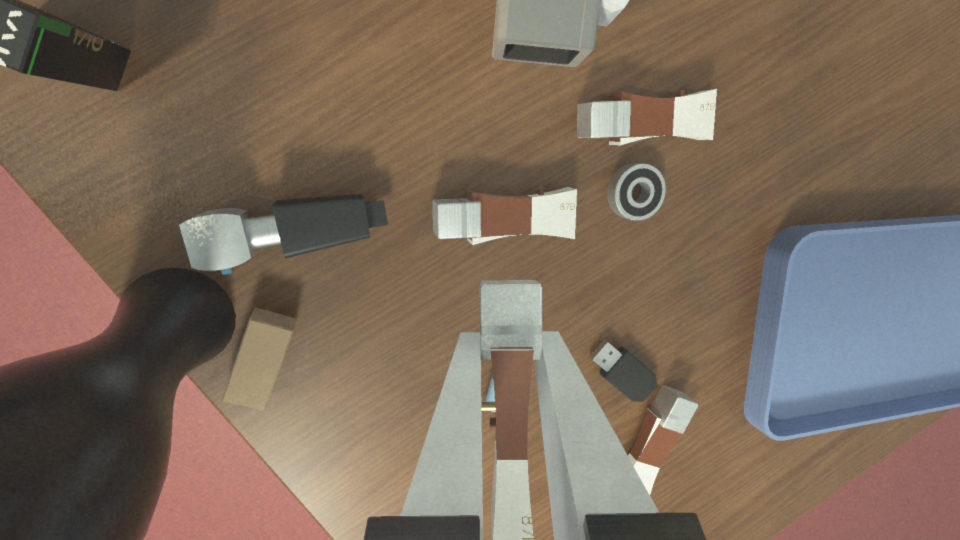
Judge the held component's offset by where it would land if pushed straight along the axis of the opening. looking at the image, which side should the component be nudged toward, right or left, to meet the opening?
right

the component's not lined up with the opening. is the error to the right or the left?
to the left

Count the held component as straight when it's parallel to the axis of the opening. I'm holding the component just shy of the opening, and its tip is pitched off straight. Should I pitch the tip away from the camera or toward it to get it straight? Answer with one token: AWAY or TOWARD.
TOWARD

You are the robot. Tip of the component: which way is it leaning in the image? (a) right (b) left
b

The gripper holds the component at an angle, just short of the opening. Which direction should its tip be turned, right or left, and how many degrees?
Right, 6.5 degrees

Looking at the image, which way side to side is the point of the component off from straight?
Left

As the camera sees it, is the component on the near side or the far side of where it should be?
the far side
